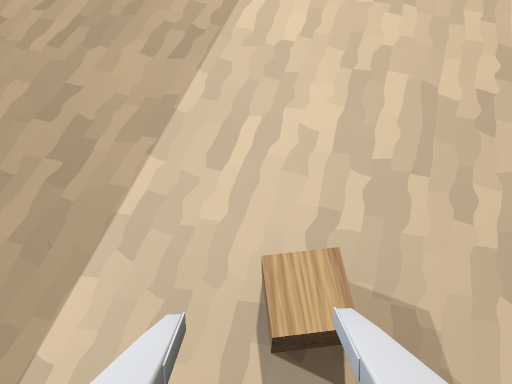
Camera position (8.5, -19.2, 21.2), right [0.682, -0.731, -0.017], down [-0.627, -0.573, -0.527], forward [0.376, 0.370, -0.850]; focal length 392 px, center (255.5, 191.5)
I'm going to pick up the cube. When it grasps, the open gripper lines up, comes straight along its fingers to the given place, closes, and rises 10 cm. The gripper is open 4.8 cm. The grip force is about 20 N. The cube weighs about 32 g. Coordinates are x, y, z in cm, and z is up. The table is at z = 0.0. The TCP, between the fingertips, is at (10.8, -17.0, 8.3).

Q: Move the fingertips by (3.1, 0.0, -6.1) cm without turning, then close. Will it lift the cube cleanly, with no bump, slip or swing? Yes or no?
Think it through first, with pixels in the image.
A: Open fingertips: (255, 304) and (354, 301)
Their height above the table: 2.2 cm
Way in: clear.
The fingers overlap it by 2.4 cm from their tips.
Width at the pads: 3.8 cm
Once gripped, the pads press on it head-on.
Weight: about 32 g
Center of mass: (304, 301)
The pads can hold that.
Answer: Yes
